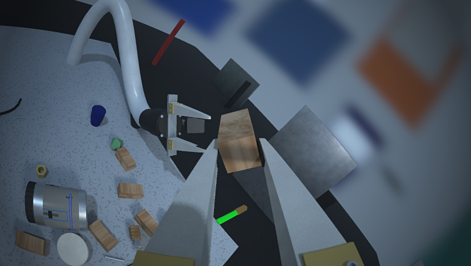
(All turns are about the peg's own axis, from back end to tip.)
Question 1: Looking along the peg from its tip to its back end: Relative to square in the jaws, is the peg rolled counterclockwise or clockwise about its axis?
Clockwise
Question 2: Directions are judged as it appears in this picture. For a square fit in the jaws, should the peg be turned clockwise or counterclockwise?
Clockwise
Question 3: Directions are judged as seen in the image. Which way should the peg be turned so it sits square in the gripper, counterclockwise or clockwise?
Clockwise
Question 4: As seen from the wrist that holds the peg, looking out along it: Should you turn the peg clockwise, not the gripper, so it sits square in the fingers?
Yes
